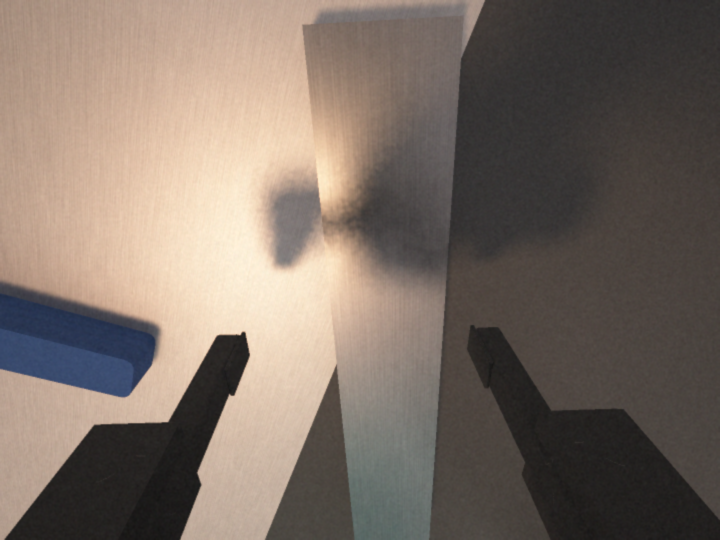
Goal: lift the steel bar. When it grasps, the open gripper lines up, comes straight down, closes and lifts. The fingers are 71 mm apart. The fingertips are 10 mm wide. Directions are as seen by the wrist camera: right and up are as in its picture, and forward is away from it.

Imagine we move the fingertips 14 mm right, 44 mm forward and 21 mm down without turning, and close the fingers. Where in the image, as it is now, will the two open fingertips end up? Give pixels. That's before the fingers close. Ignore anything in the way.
(311, 370) and (469, 366)

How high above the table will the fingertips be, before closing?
8 mm

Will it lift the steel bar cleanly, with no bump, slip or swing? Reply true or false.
true

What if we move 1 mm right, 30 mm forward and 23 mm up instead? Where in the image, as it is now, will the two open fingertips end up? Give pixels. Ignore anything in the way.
(273, 270) and (447, 266)

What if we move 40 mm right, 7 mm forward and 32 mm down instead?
(371, 434) and (579, 427)

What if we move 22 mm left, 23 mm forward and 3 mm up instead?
(211, 322) and (394, 317)

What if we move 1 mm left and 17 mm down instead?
(245, 395) and (466, 389)

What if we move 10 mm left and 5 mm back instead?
(210, 346) and (441, 340)
